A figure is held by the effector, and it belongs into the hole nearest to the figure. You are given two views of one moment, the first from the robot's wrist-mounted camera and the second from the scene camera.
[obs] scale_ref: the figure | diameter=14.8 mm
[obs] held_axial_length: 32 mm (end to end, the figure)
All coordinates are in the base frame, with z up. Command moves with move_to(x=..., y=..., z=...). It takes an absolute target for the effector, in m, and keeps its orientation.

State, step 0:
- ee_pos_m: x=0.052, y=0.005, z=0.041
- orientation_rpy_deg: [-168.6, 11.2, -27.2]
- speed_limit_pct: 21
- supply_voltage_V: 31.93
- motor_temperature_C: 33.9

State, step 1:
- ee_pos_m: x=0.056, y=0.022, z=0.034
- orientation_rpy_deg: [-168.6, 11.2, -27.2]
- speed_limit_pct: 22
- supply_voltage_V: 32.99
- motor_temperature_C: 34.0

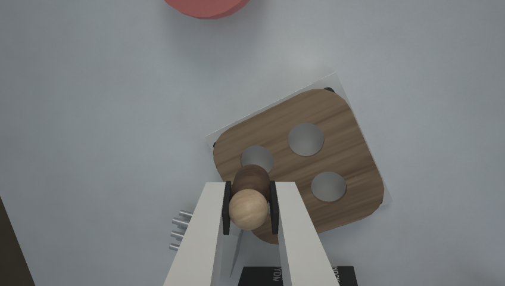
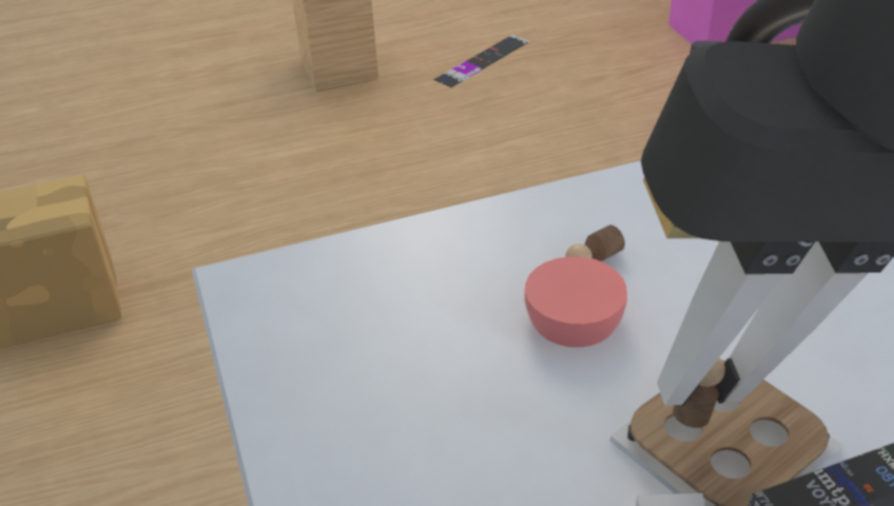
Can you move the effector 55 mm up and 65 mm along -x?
move_to(x=-0.009, y=0.022, z=0.089)
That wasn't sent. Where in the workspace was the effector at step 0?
x=0.052, y=0.005, z=0.041
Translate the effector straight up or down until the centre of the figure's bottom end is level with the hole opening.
move_to(x=0.056, y=0.022, z=0.022)
